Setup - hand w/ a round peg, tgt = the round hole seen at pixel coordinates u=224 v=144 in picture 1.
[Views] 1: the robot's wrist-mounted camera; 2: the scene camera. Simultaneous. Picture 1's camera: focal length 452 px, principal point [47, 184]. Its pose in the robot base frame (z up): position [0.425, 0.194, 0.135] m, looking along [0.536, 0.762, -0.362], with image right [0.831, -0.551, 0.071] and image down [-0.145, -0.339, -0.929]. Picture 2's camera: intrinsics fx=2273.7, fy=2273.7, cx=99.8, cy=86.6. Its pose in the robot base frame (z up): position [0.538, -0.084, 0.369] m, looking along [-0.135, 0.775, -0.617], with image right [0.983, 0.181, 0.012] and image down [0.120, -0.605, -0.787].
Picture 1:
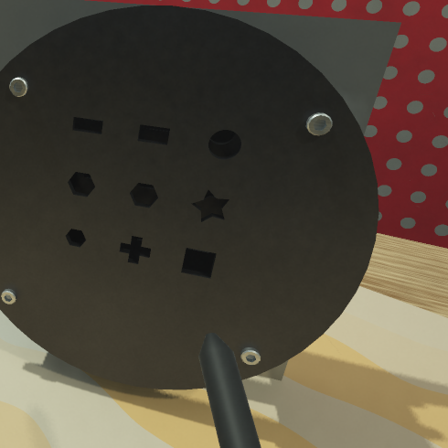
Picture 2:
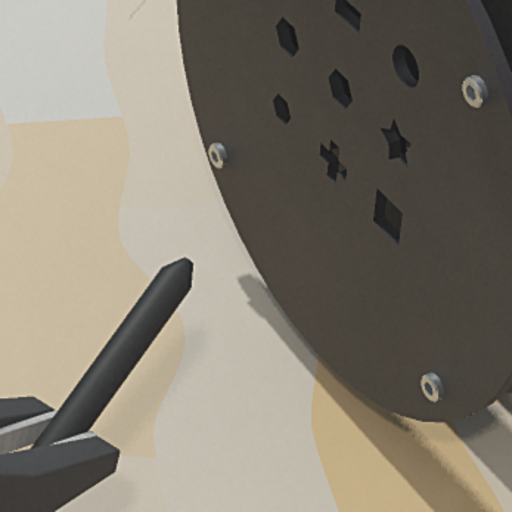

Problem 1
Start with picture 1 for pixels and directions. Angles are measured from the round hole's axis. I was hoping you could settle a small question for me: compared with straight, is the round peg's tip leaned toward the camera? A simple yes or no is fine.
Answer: Yes
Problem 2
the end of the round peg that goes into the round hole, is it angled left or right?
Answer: left
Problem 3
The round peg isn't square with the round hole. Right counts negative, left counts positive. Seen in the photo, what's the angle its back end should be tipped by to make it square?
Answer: 9°
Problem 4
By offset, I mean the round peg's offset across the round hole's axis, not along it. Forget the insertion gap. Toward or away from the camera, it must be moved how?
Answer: Toward the camera
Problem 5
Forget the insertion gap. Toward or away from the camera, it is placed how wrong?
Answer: Too far away from the camera
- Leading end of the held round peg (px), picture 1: [210, 335]
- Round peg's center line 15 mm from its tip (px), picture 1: [230, 411]
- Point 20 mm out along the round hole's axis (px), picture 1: [229, 165]
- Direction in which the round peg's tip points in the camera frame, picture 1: [-0.02, -0.75, 0.66]
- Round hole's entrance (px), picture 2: [405, 66]
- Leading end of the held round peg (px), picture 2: [188, 260]
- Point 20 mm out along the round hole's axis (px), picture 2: [318, 96]
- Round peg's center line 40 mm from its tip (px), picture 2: [66, 429]
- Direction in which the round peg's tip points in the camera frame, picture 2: [0.58, -0.77, 0.25]
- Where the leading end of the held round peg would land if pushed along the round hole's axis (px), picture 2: [393, 184]
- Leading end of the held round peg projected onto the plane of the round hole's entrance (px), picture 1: [205, 237]
